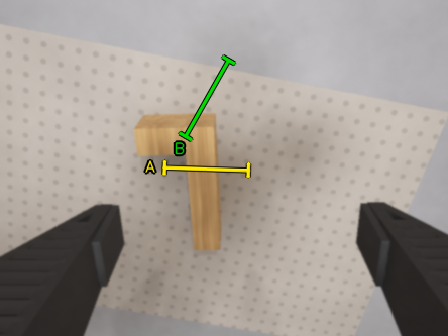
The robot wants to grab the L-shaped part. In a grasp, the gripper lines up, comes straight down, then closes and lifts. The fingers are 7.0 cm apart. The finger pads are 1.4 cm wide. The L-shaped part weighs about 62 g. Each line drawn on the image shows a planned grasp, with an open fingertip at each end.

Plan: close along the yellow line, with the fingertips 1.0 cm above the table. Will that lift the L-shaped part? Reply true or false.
true
